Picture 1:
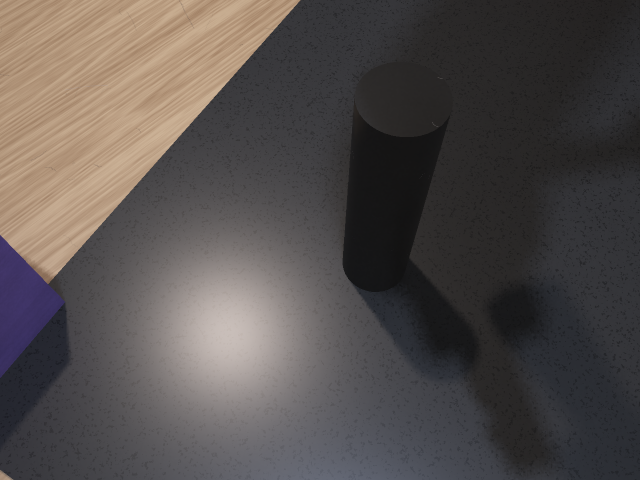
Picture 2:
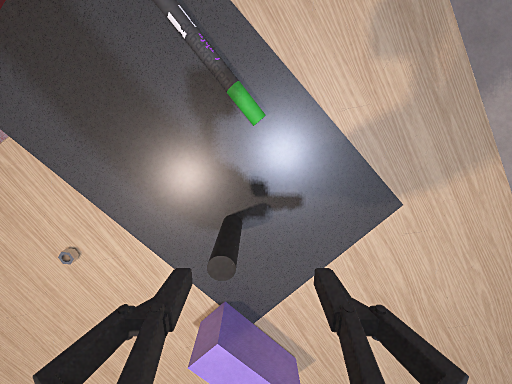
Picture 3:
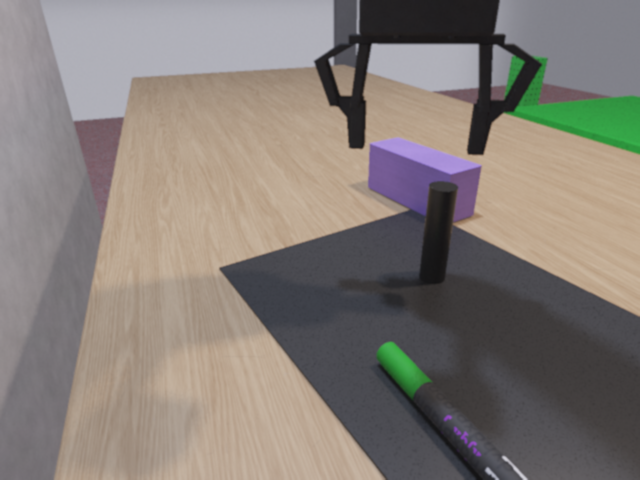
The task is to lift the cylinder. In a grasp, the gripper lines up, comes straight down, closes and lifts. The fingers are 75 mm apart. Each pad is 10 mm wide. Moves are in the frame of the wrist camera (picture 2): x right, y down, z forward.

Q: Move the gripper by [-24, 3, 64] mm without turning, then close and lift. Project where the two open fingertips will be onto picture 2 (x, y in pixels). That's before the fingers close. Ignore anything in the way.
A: [185, 253] and [268, 253]

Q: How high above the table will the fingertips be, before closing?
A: 61 mm

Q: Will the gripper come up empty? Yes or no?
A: No

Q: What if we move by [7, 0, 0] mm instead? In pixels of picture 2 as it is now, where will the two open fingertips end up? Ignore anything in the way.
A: [204, 276] and [325, 276]

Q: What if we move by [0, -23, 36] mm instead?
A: [205, 229] and [301, 229]
